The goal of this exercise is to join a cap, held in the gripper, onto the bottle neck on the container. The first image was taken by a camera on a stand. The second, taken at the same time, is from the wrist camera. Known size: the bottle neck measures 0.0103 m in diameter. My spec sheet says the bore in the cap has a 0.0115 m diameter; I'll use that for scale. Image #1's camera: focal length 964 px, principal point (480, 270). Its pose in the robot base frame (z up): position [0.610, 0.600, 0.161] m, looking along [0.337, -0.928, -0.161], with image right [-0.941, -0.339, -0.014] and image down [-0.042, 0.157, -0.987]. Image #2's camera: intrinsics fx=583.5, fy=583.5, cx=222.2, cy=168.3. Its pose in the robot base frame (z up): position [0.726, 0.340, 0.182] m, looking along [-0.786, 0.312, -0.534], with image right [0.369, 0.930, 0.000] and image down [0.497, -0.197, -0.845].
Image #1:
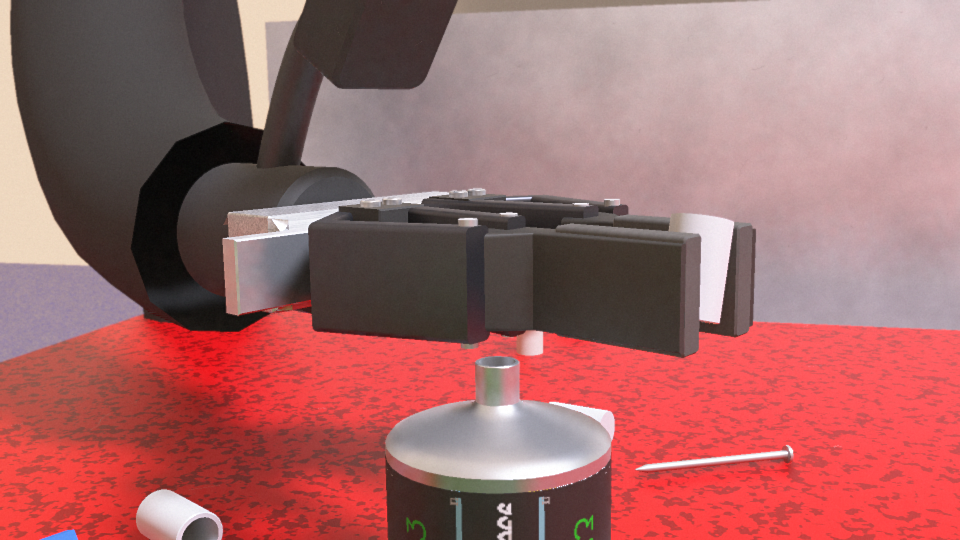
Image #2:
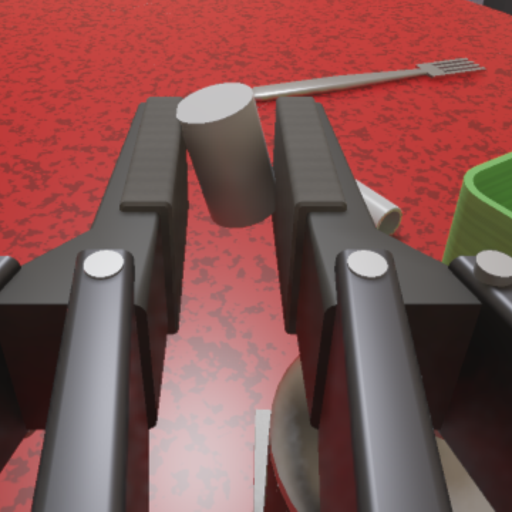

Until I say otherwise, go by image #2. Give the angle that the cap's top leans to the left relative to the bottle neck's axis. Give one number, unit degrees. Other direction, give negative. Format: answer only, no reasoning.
+14

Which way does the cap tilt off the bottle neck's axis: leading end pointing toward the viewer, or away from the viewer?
Away

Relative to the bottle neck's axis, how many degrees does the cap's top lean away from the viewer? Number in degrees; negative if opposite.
-4

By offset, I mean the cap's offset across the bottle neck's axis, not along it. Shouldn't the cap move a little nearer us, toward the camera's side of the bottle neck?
Yes

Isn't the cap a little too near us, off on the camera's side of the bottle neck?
No

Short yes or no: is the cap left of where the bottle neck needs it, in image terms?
Yes

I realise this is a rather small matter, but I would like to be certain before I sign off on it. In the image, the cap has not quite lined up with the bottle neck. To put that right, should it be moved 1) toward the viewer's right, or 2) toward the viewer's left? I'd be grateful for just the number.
1
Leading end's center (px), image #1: (687, 319)
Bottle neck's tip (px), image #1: (497, 361)
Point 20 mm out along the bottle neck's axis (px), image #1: (496, 276)
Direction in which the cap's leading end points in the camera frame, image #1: [-0.15, 0.99, -0.04]
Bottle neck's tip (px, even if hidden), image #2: (437, 367)
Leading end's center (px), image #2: (244, 205)
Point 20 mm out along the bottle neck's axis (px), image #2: (465, 274)
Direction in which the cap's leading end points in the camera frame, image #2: [0.26, 0.81, 0.52]
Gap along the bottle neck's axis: 8.9 mm
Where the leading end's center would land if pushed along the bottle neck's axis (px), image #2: (243, 240)
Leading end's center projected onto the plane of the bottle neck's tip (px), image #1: (686, 357)

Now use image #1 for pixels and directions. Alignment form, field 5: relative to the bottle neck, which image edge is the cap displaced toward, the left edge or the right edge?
Right edge

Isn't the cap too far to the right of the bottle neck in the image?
Yes
